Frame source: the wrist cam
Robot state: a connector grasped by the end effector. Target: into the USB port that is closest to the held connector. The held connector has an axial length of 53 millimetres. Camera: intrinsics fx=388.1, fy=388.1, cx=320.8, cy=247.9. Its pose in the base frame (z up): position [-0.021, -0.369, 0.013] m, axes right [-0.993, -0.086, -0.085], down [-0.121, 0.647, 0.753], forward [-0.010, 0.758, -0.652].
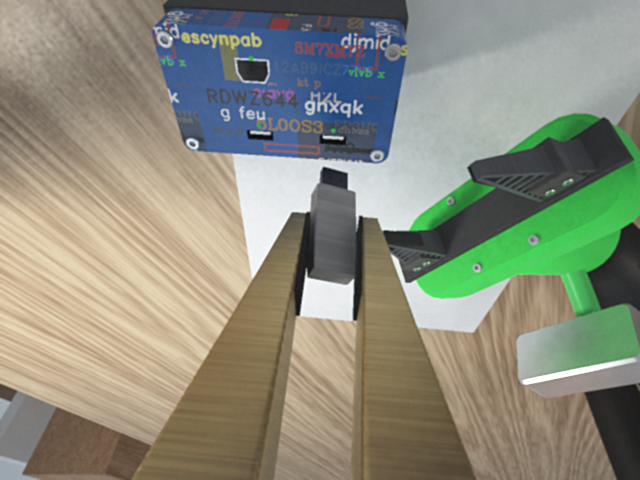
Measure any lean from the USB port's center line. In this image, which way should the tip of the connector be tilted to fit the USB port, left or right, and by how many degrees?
Right, 3 degrees

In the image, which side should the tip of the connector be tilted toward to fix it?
Right

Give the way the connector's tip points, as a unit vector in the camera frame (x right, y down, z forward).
[0.04, -0.86, 0.50]

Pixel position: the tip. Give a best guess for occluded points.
(333, 172)

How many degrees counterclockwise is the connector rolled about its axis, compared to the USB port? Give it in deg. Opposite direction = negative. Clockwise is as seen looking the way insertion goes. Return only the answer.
-19

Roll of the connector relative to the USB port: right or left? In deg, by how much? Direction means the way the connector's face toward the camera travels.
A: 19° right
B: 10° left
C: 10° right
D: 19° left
A

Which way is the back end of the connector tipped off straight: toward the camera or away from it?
The back end is tipped away from the camera.

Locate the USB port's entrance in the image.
(332, 140)

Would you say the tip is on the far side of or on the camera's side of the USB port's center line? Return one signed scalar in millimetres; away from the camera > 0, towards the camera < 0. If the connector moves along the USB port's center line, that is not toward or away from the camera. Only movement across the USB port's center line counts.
5

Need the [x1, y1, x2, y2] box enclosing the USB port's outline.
[319, 134, 346, 145]

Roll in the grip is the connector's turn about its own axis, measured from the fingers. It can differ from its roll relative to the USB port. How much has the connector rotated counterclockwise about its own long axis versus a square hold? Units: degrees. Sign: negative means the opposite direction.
-19

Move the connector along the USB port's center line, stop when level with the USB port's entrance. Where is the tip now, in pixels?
(336, 149)

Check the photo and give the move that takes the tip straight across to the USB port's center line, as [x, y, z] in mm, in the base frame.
[2.2, -5.1, 0.0]

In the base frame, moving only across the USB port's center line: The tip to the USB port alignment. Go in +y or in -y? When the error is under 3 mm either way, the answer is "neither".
-y

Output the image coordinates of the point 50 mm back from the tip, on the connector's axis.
(331, 270)
